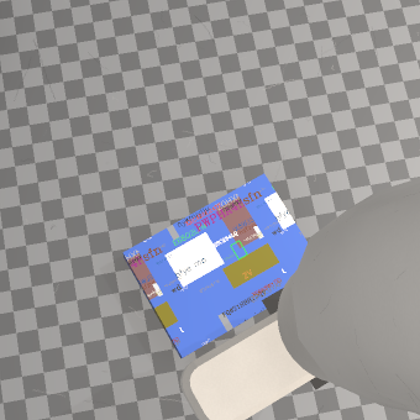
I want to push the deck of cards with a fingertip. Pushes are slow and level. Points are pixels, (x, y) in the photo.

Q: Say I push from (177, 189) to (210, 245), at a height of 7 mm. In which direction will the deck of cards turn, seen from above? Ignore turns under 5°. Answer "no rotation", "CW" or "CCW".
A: no rotation
